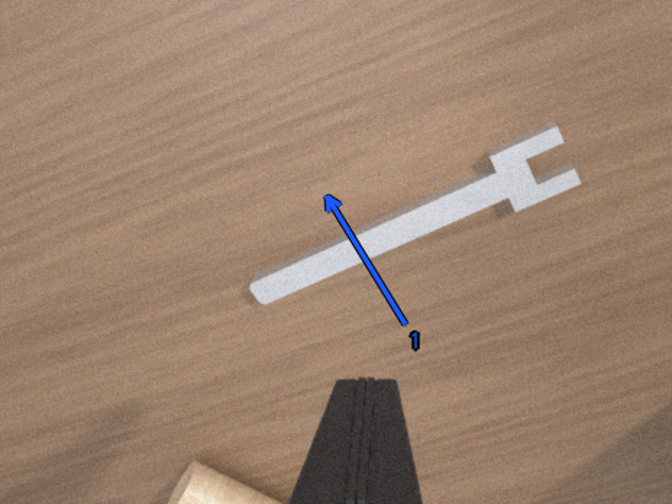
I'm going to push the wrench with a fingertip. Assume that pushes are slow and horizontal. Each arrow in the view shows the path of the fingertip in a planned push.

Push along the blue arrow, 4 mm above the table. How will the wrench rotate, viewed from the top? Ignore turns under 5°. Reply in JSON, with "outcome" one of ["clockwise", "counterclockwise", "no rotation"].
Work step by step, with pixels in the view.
The push goes from (404, 323) to (327, 197).
In the view, it goes mostly up.
The center of mass is at (416, 219).
The push's line passes left of the center of mass.
Pushing up, left of the center of mass, turns it clockwise.
Answer: {"outcome": "clockwise"}
